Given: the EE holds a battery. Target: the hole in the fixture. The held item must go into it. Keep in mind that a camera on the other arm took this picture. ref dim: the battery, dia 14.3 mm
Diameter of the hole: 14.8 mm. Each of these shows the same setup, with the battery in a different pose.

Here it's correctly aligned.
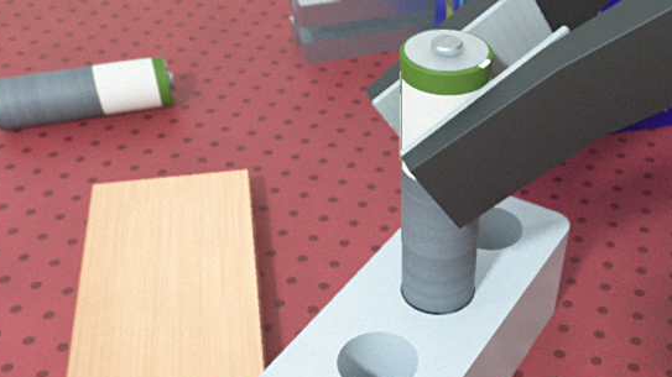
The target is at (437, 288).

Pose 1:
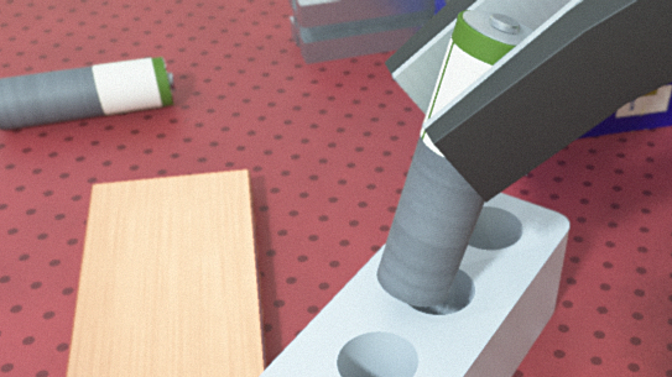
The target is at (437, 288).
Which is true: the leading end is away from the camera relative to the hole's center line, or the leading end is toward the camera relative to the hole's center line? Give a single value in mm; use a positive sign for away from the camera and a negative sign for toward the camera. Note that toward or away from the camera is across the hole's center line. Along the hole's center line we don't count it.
-4.0
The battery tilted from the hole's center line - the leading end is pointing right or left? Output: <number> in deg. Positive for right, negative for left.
-16
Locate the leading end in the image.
(412, 284)
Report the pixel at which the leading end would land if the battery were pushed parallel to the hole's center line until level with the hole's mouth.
(412, 302)

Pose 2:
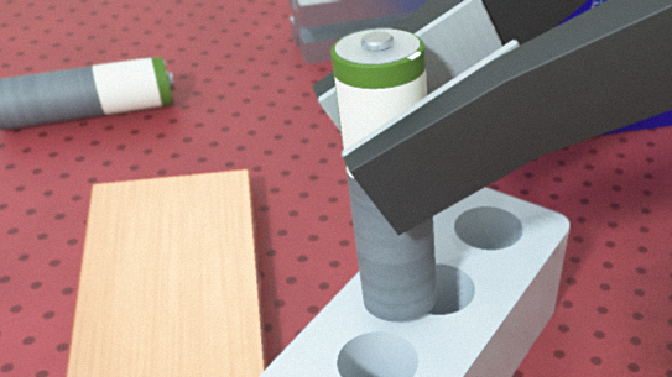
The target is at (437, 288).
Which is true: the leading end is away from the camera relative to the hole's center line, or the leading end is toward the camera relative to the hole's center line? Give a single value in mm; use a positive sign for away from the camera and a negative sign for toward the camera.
-4.0
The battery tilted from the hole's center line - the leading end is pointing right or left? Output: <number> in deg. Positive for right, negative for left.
4
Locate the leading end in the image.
(400, 299)
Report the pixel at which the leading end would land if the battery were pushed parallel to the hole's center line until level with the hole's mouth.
(400, 302)

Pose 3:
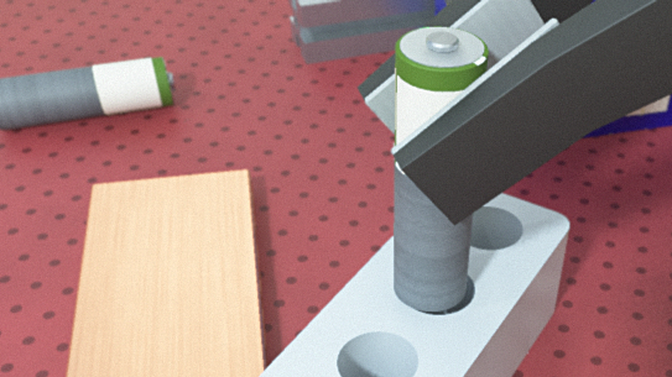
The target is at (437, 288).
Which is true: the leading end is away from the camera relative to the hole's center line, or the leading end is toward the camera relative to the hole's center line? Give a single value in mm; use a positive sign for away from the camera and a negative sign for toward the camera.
-0.5
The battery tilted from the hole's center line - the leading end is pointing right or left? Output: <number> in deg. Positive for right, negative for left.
-1
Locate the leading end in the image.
(429, 287)
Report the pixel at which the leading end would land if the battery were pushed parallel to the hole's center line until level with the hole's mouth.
(429, 290)

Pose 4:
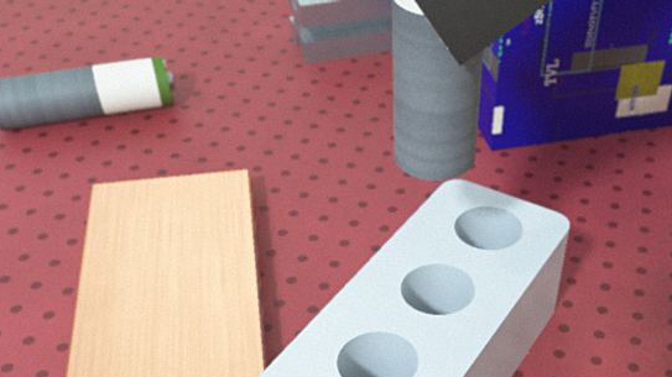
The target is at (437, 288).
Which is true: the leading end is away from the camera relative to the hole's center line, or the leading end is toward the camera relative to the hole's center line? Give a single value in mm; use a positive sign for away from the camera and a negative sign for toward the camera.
4.5
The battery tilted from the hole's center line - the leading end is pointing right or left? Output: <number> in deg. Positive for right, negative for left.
0
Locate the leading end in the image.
(434, 156)
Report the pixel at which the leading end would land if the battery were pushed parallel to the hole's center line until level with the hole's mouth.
(431, 273)

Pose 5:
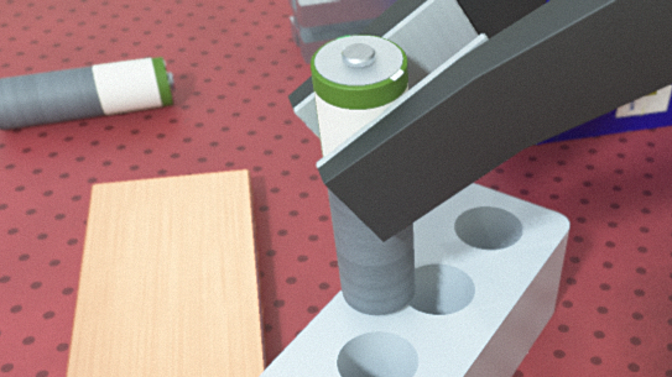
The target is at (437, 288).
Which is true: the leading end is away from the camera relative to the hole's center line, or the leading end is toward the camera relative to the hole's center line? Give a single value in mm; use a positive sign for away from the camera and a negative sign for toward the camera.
-1.6
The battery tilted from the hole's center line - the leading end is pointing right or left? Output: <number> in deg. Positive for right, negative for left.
2
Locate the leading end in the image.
(378, 289)
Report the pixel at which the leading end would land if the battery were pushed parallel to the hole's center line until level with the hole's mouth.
(379, 294)

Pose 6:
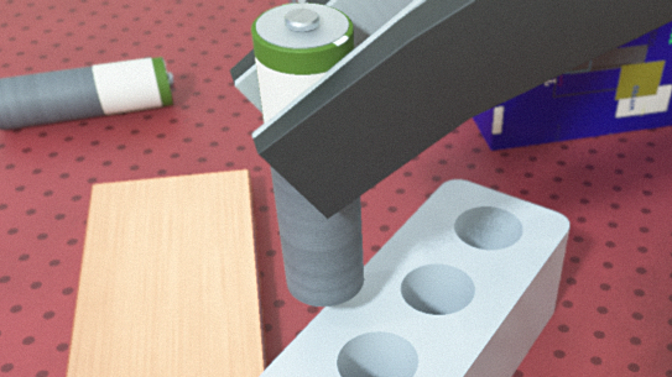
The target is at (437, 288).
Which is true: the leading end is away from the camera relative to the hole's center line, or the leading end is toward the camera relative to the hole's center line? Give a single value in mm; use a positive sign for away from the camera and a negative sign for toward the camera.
-4.3
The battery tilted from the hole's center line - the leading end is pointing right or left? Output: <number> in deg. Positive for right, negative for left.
0
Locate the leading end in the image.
(325, 280)
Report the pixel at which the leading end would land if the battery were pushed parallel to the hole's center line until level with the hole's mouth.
(328, 307)

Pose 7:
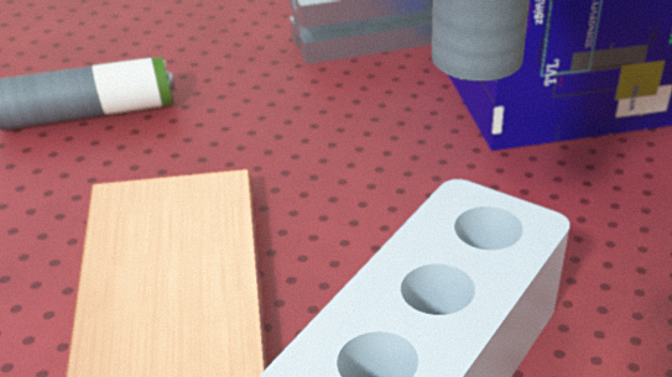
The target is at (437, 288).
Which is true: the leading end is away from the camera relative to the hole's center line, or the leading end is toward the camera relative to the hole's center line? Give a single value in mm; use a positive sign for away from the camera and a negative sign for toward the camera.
2.6
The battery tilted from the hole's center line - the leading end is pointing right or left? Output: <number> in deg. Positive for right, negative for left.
0
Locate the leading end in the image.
(477, 59)
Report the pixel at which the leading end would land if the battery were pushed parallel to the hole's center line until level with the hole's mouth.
(462, 281)
